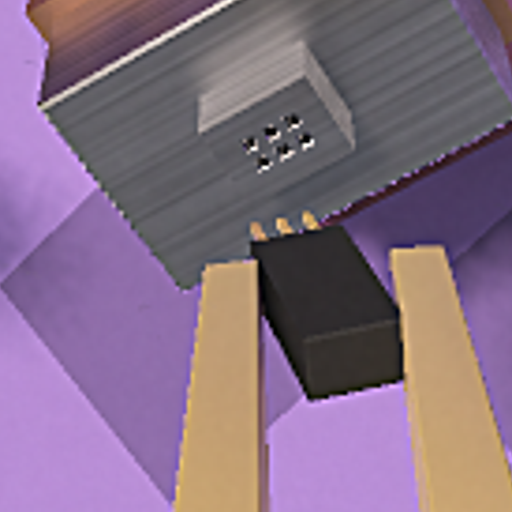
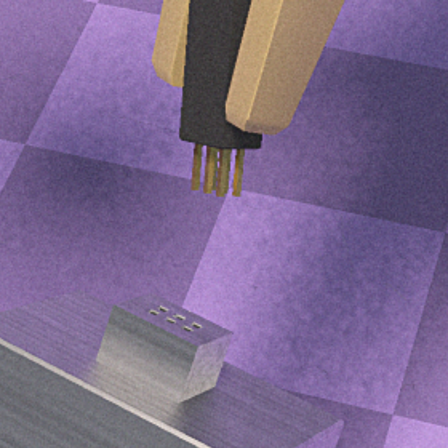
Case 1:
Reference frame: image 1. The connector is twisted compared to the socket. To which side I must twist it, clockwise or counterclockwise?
Counterclockwise

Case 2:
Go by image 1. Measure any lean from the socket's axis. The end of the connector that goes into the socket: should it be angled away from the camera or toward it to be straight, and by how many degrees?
Toward the camera, 7°

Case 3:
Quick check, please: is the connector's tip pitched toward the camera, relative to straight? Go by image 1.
No

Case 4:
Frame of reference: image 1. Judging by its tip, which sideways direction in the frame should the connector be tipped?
Right

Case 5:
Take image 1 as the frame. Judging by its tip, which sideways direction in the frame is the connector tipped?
Left
